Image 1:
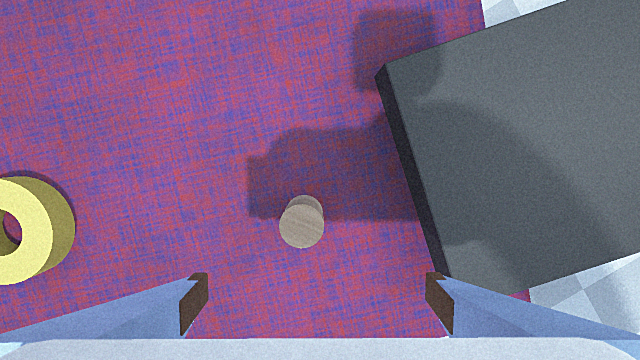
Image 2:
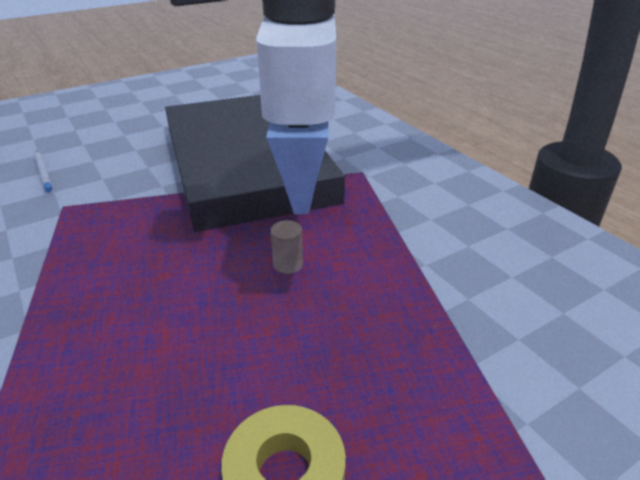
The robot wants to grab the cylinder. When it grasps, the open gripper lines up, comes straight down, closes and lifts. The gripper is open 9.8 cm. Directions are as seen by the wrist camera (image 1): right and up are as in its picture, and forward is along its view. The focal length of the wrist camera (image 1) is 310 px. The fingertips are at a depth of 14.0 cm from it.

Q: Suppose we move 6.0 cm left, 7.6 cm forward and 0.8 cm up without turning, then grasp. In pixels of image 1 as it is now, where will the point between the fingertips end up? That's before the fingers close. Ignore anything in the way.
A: (231, 237)

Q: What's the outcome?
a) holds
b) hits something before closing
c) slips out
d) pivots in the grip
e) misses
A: b
